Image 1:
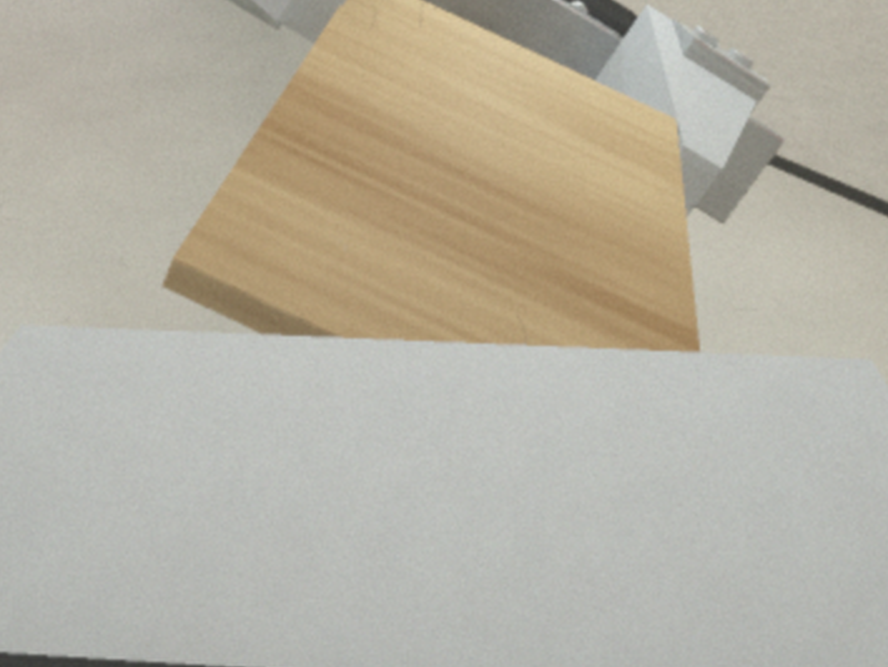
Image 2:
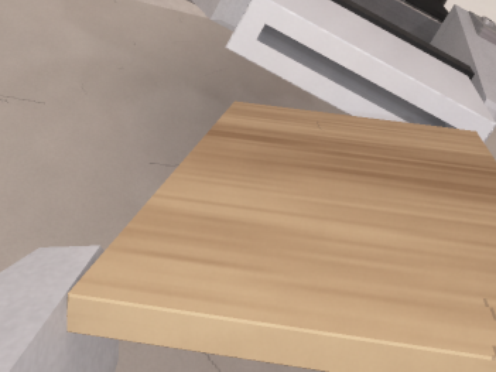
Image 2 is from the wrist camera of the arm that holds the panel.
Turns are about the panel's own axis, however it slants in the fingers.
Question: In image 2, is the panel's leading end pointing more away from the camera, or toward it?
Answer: Away

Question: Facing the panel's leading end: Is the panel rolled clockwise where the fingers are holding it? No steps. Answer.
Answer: No

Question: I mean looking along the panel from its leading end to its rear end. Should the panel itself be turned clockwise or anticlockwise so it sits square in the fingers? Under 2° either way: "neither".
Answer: Clockwise
